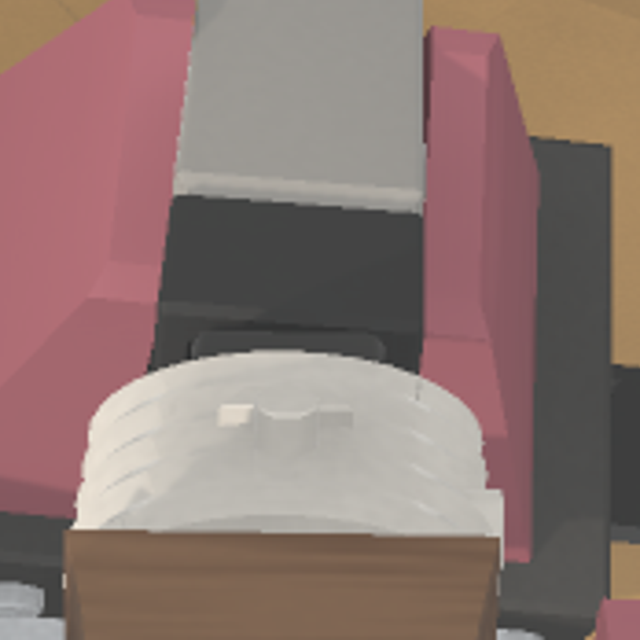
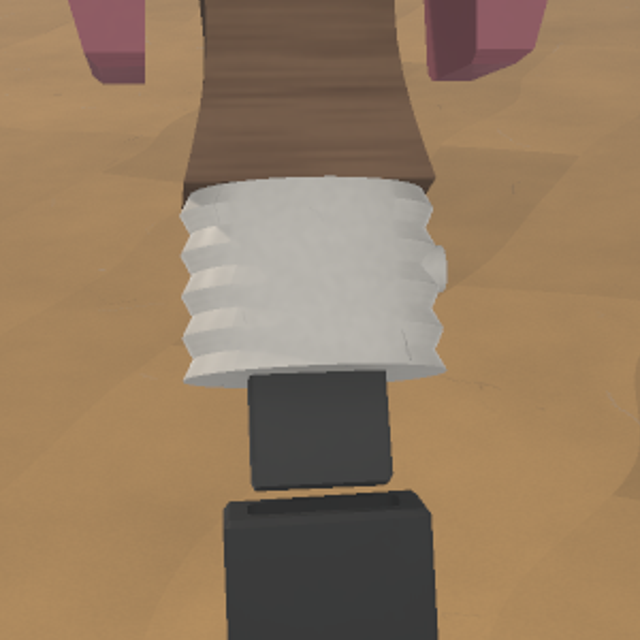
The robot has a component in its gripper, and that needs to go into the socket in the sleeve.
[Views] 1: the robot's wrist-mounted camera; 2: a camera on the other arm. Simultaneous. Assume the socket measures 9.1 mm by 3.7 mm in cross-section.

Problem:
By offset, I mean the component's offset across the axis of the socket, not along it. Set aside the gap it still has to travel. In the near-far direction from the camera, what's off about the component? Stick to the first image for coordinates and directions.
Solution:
It's too near the camera.
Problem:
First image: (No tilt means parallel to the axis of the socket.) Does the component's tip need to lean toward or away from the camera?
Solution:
It needs to lean toward the camera.
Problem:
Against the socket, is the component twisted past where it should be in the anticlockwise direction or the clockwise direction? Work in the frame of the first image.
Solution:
anticlockwise
